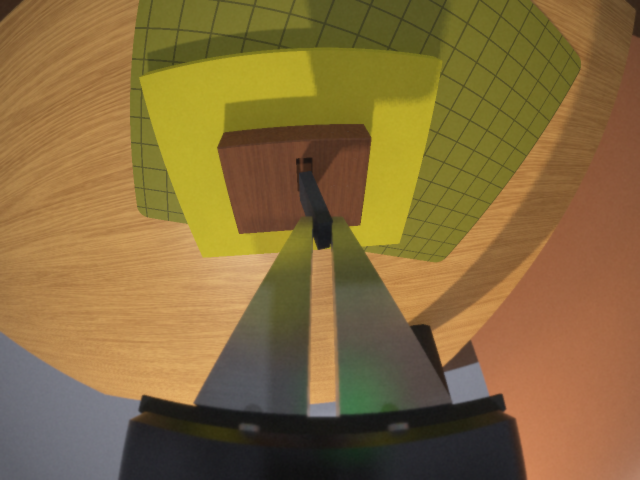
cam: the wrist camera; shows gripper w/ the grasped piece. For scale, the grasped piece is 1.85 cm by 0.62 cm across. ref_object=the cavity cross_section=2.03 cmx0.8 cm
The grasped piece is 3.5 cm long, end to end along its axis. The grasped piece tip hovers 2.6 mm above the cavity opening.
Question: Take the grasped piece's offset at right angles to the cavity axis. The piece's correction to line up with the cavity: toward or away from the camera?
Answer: Toward
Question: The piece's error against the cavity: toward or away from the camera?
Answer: Away
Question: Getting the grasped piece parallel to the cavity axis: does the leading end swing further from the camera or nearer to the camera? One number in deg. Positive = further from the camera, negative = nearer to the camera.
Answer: +7
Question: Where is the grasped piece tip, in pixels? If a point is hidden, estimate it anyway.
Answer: (304, 184)
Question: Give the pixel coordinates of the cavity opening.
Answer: (304, 175)
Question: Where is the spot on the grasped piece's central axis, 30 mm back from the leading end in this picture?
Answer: (321, 228)
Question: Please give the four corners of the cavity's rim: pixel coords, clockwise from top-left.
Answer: (295, 158), (312, 157), (312, 190), (297, 191)
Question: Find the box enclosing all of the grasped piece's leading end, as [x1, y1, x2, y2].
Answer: [300, 171, 308, 196]
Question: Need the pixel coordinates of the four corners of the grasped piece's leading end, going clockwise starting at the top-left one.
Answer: (300, 172), (308, 171), (308, 195), (301, 196)
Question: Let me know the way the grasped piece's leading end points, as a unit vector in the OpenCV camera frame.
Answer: [-0.29, -0.77, 0.57]
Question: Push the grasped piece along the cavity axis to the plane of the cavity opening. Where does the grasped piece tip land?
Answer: (304, 181)
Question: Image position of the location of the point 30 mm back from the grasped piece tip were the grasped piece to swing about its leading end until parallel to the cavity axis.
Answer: (308, 224)
